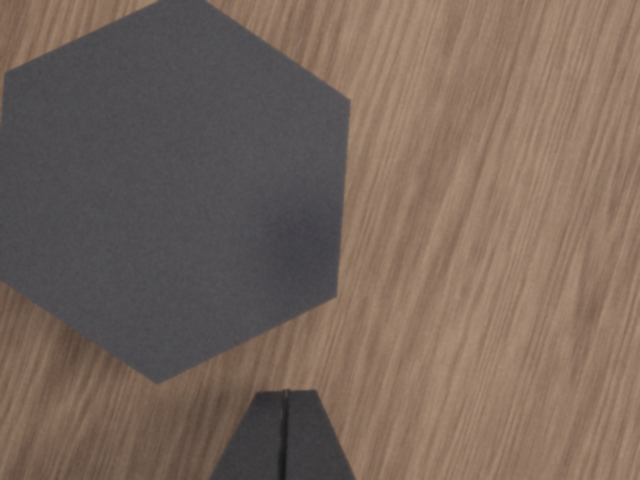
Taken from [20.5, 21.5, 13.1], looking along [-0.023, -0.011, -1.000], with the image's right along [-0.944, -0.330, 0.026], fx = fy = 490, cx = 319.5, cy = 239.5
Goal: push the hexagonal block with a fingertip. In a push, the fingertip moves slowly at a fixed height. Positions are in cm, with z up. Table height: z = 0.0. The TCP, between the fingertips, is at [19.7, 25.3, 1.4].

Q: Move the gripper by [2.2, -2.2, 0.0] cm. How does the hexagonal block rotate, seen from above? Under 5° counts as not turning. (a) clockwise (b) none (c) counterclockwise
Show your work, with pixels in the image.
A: The push goes from [287, 405] to [232, 286].
In the image, it goes mostly up.
The center of mass is at [189, 192].
The push's line passes through the center of mass.
Pushing up, through the center of mass, slides it with almost no turn.
Answer: b

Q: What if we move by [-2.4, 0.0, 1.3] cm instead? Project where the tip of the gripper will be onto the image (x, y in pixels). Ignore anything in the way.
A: [390, 460]
